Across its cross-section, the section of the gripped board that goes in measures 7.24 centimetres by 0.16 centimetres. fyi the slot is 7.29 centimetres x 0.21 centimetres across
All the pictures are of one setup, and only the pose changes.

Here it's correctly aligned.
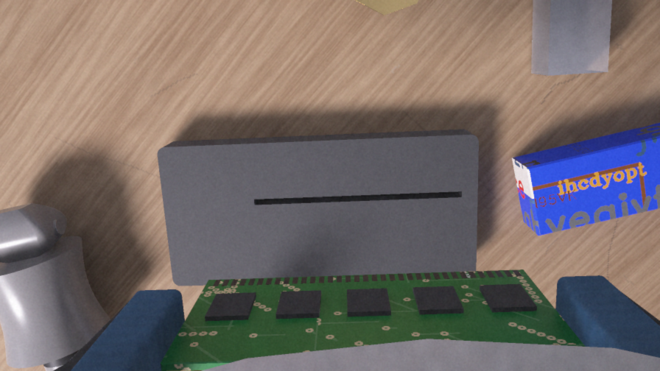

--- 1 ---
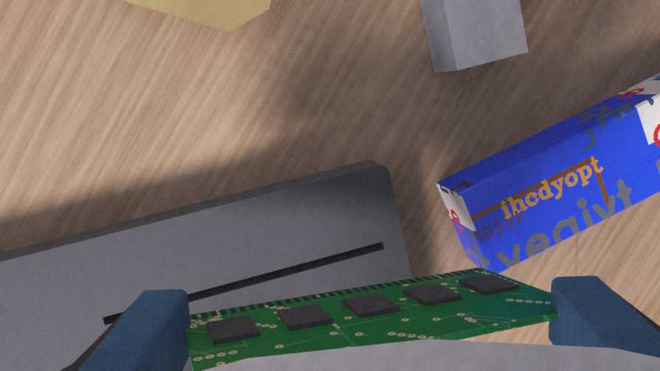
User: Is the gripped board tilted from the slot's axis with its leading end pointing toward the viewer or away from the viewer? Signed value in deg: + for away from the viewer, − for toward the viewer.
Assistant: 3
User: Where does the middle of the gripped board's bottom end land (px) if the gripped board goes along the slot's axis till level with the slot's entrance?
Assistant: [332, 269]

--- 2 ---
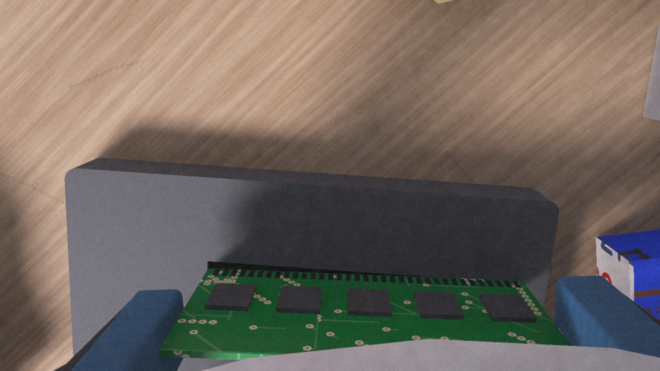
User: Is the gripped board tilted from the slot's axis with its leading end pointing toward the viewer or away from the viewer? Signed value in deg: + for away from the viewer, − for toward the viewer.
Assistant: -1
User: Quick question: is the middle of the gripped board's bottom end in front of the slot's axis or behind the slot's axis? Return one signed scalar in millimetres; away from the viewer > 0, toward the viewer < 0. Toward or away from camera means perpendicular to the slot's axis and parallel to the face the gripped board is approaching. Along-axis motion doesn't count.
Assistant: 0
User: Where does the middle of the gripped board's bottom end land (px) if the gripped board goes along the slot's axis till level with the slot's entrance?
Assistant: [364, 277]

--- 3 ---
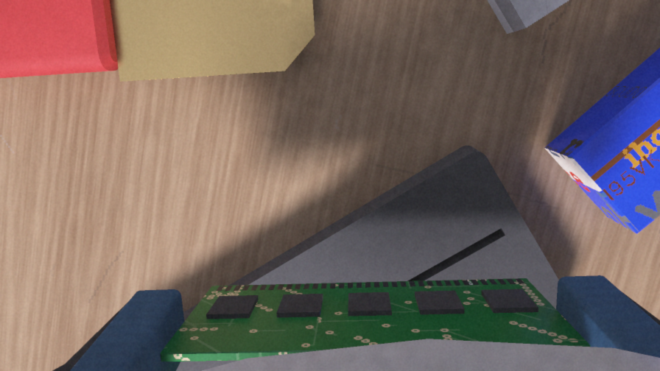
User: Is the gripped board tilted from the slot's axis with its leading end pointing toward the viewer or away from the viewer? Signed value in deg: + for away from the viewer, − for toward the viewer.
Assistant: 2
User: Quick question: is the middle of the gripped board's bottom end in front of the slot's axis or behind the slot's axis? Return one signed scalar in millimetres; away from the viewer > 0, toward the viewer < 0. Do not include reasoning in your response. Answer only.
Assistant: -9
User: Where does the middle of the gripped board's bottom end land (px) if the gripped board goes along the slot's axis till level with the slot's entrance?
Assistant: [366, 268]

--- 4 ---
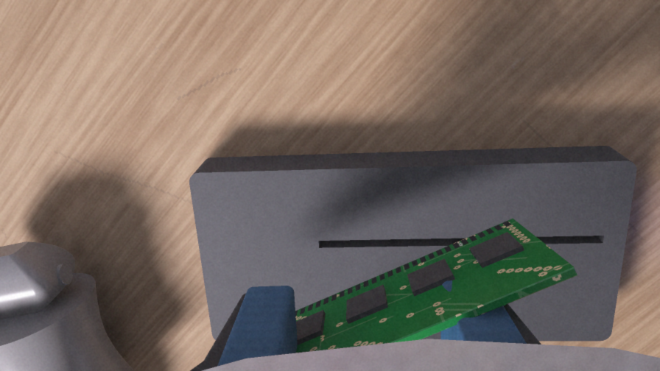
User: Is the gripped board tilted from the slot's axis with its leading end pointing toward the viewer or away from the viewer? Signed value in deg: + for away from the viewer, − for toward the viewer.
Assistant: 11
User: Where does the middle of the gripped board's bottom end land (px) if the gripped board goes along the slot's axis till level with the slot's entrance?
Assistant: [366, 246]

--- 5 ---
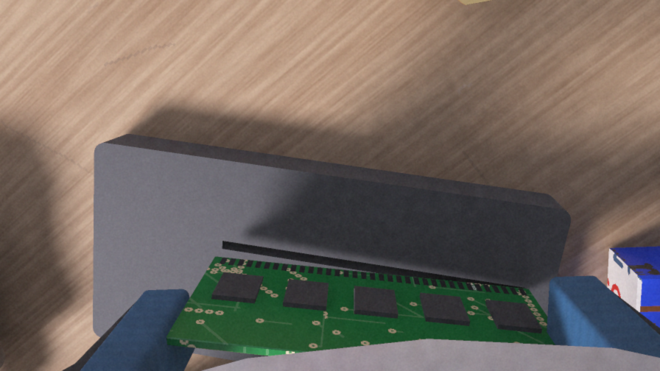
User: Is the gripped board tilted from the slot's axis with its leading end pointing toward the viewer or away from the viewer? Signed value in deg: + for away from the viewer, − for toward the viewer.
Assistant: 0
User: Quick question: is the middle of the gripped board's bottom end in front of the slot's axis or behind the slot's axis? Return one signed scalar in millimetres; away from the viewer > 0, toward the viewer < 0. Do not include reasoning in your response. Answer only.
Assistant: 0
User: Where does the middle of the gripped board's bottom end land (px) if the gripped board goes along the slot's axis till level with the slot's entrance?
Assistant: [371, 268]

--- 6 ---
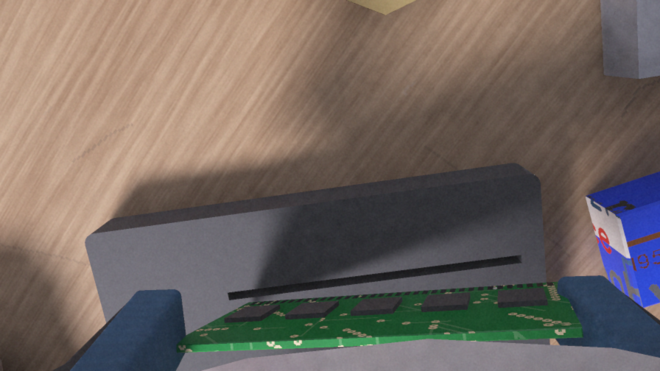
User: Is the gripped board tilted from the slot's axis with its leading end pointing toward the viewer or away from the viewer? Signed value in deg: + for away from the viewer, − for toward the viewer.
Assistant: 15
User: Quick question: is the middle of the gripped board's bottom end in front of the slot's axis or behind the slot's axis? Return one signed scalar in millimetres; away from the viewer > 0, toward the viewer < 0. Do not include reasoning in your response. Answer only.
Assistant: 1
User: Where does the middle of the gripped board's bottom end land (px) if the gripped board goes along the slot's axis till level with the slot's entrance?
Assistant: [388, 279]

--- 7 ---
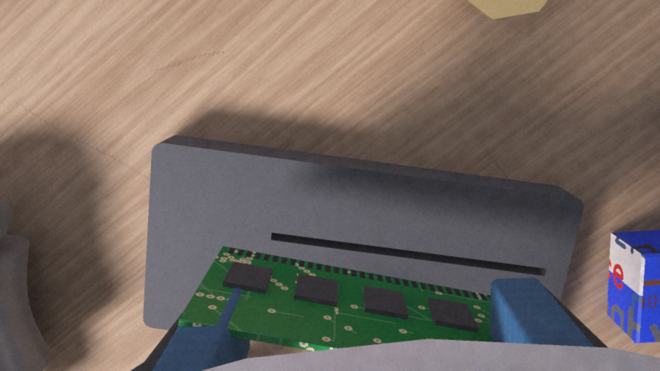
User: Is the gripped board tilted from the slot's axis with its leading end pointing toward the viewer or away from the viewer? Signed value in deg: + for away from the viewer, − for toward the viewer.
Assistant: 0
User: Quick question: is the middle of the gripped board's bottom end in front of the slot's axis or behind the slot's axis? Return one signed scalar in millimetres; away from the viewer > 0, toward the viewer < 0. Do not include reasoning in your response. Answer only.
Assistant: -4
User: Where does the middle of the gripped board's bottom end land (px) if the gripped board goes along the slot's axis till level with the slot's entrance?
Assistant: [373, 249]
